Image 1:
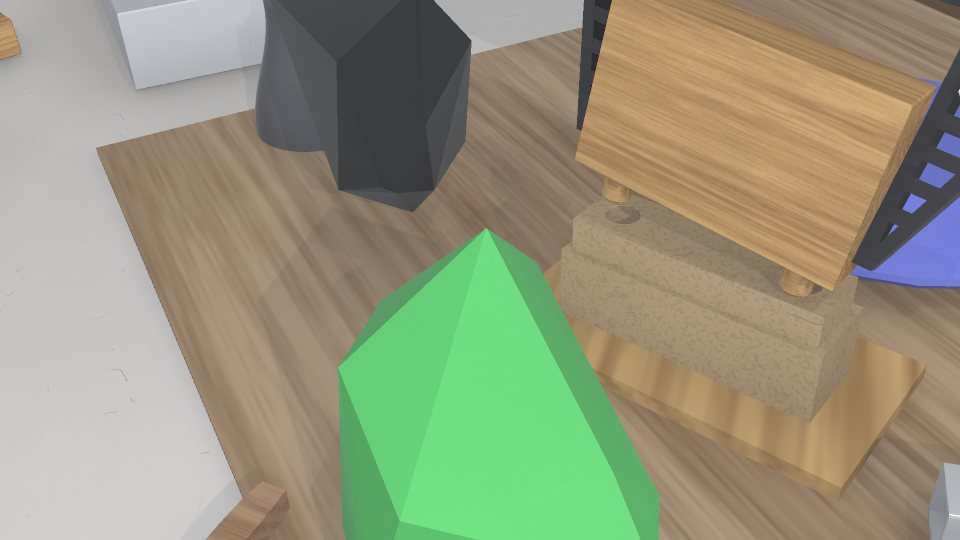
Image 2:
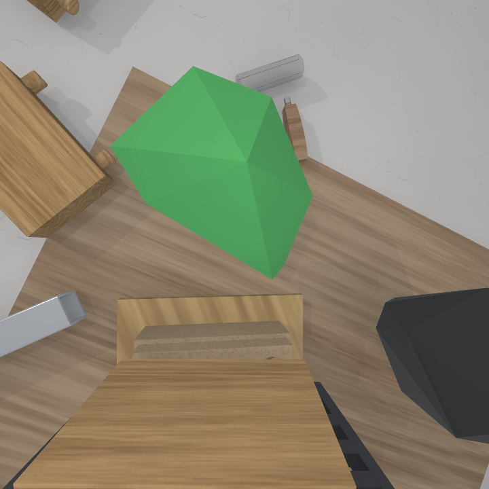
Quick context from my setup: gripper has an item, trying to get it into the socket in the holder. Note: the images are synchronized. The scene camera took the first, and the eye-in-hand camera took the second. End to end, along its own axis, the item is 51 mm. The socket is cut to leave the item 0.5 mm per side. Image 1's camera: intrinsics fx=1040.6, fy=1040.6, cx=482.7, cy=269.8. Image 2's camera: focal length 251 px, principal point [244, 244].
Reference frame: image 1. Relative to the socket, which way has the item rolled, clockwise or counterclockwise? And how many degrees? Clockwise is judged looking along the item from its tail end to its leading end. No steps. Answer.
0°

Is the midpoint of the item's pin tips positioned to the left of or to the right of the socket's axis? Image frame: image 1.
Left

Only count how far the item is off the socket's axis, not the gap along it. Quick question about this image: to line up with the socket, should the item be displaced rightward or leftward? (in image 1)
It should be displaced rightward.

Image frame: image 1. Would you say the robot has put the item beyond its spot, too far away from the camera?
No

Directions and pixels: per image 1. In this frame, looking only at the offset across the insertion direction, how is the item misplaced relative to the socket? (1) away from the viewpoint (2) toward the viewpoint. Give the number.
2

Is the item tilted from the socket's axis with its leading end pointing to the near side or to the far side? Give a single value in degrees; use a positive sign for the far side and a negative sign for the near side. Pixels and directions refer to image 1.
-3

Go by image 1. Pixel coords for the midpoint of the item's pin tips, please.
[700, 240]

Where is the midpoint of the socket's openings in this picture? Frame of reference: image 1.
[708, 246]

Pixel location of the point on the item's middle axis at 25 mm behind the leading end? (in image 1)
[732, 145]

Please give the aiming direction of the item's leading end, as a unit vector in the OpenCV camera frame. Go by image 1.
[-0.15, 0.80, 0.58]

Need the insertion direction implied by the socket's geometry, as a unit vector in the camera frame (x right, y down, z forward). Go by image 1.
[0.04, 0.81, 0.59]

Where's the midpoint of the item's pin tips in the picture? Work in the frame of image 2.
[216, 364]

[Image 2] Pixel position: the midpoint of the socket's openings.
[215, 370]

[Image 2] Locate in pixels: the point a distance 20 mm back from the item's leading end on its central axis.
[208, 402]

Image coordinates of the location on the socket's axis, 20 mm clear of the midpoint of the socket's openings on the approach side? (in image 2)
[216, 399]

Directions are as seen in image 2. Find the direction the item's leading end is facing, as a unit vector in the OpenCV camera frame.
[0.01, -0.11, 0.99]

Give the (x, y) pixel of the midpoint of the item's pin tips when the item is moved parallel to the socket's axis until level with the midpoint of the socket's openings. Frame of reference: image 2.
[215, 360]

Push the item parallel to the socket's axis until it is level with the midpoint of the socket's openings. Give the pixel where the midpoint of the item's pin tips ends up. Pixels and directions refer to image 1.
[699, 254]
